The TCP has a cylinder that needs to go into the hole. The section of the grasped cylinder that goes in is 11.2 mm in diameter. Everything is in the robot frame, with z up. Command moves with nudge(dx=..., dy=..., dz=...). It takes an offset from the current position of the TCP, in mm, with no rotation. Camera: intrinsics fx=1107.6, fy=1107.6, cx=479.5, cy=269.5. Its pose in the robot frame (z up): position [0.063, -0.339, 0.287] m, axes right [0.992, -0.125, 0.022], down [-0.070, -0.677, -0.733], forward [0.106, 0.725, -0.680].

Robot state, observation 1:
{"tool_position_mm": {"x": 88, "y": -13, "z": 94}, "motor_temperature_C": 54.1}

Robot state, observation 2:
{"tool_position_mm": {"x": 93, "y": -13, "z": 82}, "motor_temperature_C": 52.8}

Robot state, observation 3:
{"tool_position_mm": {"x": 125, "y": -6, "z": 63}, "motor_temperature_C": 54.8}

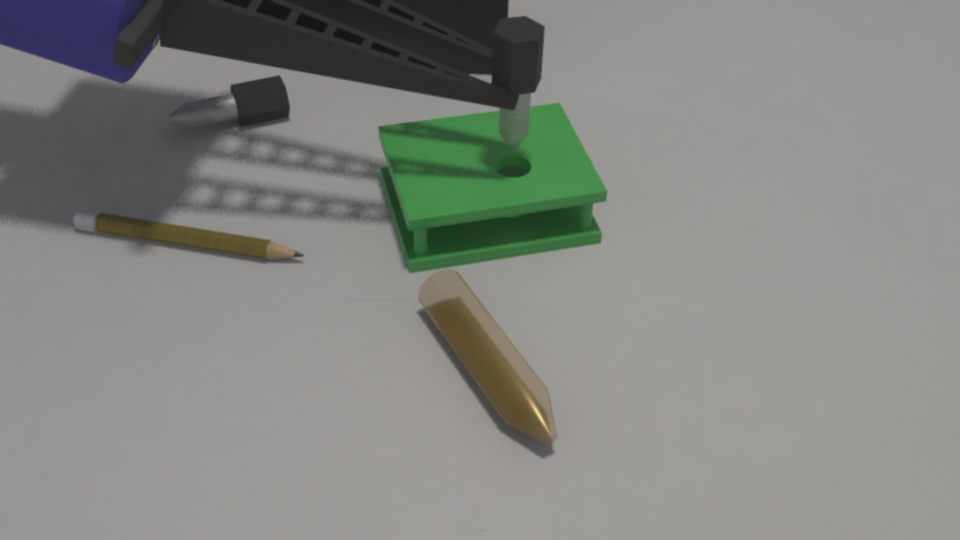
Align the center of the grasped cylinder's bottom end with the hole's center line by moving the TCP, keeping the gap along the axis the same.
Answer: nudge(dx=1, dy=1, dz=0)
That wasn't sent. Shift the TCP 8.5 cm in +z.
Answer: nudge(dx=0, dy=0, dz=85)
